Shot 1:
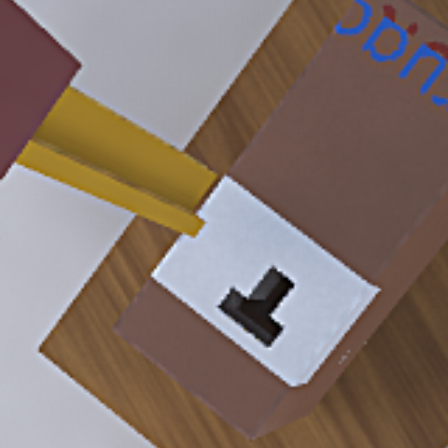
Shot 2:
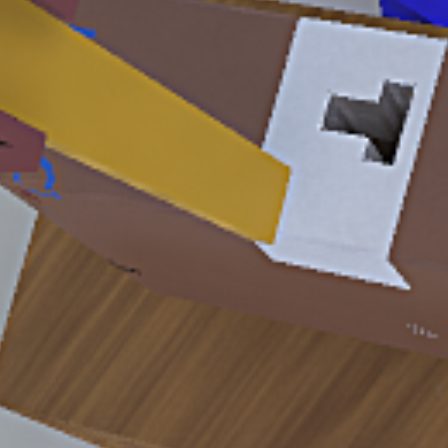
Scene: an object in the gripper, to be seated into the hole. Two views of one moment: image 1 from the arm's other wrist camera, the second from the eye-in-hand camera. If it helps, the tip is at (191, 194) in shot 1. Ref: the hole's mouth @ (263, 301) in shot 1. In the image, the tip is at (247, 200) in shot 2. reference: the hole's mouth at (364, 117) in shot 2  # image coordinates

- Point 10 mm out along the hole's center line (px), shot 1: (249, 299)
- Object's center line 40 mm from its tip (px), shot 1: (61, 128)
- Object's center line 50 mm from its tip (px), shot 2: (37, 88)
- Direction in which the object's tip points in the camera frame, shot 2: [0.36, 0.02, 0.93]
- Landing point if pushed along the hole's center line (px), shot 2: (277, 229)
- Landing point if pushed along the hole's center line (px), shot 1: (209, 202)
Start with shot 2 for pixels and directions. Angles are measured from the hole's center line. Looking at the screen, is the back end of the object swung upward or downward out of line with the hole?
downward
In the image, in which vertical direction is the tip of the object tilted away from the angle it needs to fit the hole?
Up
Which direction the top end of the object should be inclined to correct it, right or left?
It should be inclined to the right.
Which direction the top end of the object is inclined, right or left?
It is inclined to the left.
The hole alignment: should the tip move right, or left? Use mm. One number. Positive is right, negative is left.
9.3
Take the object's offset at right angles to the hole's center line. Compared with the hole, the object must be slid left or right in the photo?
Right
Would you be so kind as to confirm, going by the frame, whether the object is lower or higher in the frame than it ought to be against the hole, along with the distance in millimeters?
Lower, 11.0 mm
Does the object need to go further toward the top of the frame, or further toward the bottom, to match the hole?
Further toward the top
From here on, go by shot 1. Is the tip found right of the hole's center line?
No
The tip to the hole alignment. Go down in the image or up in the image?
Down
